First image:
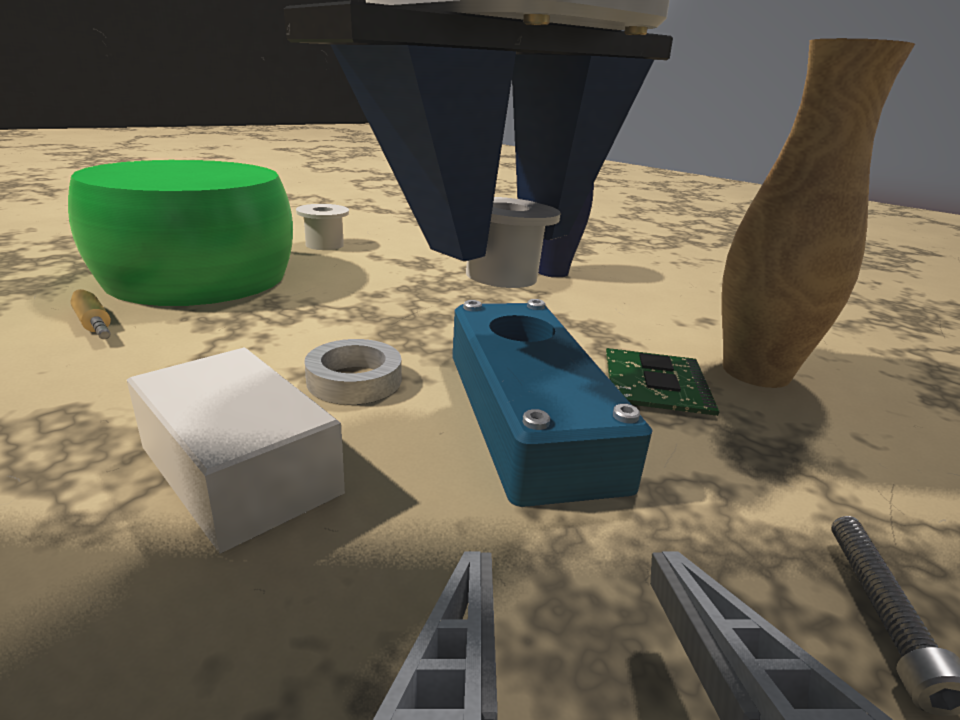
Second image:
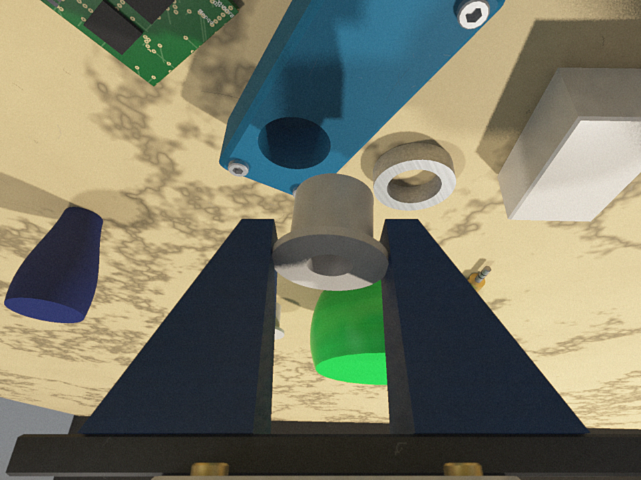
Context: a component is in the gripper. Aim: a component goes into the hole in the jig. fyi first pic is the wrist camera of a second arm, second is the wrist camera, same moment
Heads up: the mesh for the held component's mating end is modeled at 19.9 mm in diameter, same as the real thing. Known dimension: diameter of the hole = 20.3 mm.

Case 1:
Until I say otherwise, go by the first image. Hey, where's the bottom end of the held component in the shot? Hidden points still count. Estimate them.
(501, 276)
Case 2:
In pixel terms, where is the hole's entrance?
(522, 327)
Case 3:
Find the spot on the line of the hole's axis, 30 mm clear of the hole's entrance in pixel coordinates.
(532, 230)
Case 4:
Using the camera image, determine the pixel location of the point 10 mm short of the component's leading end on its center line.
(505, 240)
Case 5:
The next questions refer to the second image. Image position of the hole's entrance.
(294, 145)
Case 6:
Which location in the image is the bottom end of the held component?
(334, 199)
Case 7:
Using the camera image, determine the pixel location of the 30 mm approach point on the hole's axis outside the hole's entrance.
(285, 236)
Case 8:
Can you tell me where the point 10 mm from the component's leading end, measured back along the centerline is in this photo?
(331, 232)
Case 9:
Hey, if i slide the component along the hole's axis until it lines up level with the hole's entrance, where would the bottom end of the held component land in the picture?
(335, 145)
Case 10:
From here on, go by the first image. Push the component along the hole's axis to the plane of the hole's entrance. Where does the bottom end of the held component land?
(496, 337)
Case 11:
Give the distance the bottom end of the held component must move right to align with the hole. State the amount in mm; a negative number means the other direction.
+7.4
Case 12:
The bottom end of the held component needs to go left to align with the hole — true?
no
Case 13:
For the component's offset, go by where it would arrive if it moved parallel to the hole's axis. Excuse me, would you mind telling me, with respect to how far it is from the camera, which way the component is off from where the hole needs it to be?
Too near the camera
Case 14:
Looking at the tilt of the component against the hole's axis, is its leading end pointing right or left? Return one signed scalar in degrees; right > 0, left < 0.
-2
